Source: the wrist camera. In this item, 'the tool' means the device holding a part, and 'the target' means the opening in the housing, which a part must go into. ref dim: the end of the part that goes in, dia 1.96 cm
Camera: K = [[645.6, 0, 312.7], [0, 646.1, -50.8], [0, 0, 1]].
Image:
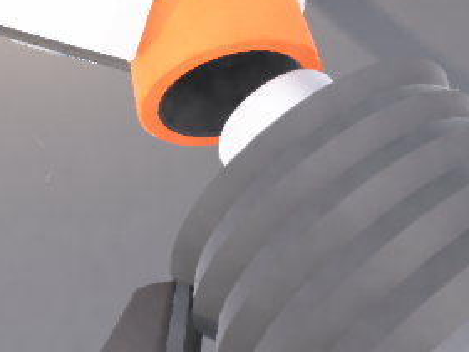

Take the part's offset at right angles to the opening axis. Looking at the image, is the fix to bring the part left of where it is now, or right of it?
The fix is to bring it left.
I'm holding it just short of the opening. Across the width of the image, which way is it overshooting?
To the right.
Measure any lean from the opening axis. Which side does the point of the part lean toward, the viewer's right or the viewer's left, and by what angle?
The viewer's left, 16°
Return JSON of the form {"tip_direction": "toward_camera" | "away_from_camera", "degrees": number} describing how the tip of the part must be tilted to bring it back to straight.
{"tip_direction": "toward_camera", "degrees": 3}
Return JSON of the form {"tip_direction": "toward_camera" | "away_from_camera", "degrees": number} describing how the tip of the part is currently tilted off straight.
{"tip_direction": "away_from_camera", "degrees": 3}
